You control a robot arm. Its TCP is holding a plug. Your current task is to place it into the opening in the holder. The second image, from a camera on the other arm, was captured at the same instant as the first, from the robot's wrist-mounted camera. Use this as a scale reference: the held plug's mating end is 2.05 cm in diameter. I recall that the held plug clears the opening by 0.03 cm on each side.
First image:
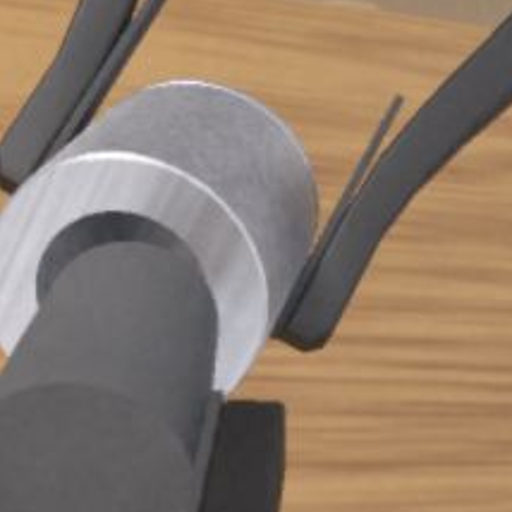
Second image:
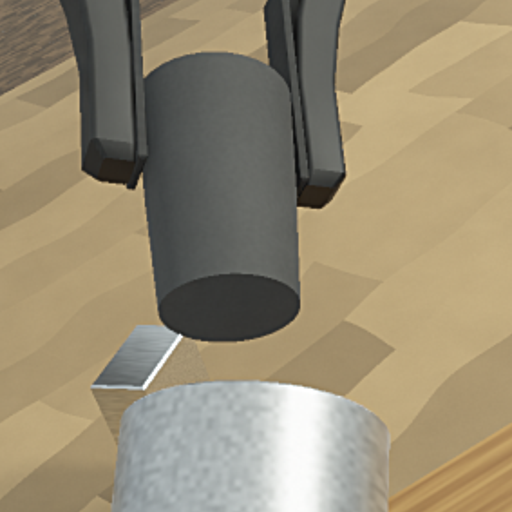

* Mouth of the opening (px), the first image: (122, 296)
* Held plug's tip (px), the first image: (133, 320)
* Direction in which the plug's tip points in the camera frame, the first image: [0.04, -0.40, 0.92]
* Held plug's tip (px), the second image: (230, 309)
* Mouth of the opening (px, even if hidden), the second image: (256, 431)
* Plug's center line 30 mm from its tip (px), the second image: (215, 122)
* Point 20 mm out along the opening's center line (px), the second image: (265, 294)
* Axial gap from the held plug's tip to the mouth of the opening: 14.9 mm
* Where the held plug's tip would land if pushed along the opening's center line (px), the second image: (222, 415)
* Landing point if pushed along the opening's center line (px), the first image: (168, 272)
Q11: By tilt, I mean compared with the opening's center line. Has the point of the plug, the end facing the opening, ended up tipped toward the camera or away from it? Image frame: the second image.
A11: Toward the camera
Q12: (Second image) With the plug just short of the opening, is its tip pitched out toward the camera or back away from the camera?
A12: Out toward the camera
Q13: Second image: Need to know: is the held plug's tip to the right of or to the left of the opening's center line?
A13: Left
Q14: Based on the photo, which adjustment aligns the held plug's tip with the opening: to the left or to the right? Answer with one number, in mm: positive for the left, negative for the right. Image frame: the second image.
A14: -4.5
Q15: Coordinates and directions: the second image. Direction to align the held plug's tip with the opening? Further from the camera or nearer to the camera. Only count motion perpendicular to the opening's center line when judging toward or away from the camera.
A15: Further
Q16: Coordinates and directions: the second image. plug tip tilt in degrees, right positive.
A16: 8
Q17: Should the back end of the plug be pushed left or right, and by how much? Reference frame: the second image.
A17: Right, 8°
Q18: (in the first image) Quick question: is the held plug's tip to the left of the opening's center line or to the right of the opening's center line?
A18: Right
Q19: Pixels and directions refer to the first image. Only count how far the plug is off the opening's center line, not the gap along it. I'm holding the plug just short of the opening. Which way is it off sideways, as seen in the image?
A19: Right.
